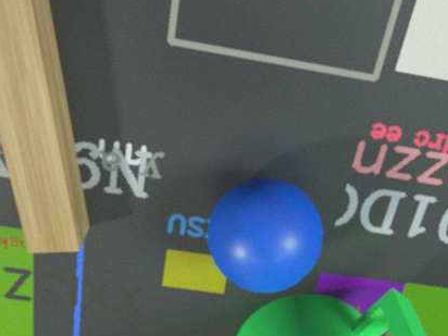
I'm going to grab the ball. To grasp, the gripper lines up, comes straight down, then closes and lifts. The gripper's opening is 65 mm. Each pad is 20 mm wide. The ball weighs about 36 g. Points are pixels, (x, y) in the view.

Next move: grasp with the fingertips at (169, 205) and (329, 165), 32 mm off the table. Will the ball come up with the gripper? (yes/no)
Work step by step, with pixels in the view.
Way in: clear.
The fingers overlap it by 9 mm from their tips.
They meet a corner or a slope.
That's too steep for friction to hold.
Answer: no
